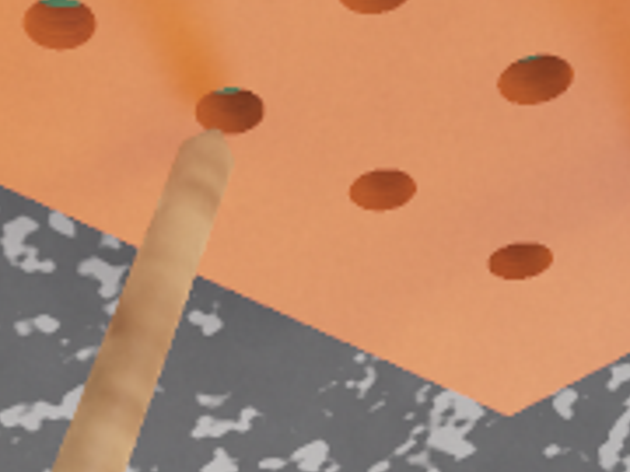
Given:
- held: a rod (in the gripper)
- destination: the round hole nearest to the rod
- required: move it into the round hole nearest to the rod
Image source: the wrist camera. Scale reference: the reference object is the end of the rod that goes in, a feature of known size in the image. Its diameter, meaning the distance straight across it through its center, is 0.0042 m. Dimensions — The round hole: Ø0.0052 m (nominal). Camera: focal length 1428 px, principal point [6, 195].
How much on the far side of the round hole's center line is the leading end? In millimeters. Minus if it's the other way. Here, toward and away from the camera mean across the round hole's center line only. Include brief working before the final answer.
Leading end at [215, 133], round hole at [229, 111]
Gap along the axis ≈ 1.1 mm
Pushed straight in, it lands at [214, 122]
Its miss has a component of 10.4 px away from the camera
Scale that way ≈ 9.08 px/mm
Offset = 10.4 / 9.08 = 1.1 mm
Answer: 1.1
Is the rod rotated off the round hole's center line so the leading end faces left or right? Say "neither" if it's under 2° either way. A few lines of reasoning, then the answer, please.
Leading end at [215, 133]
20 mm back along its center line: [136, 342]
If it were straight, that would be at [224, 359]
The difference has a component of 86.7 px left
At about 15.27 px/mm, that's 86.7 / 15.27 = 5.7 mm
Its back end leans asin(5.7 / 20) = 17° that way, so its leading end points right
Answer: right
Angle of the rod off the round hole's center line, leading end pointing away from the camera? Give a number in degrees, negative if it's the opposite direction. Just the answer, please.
3
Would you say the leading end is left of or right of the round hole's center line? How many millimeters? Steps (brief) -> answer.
Leading end at [215, 133], round hole at [229, 111]
Gap along the axis ≈ 1.1 mm
Pushed straight in, it lands at [214, 122]
Its miss has a component of 15.5 px left
Scale that way ≈ 13.54 px/mm
Offset = 15.5 / 13.54 = 1.1 mm
Answer: left, 1.1 mm
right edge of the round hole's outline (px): [264, 109]
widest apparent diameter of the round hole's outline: 70 px
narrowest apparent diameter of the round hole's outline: 47 px
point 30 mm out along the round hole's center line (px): [248, 471]
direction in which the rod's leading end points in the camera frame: [0.35, -0.72, 0.61]
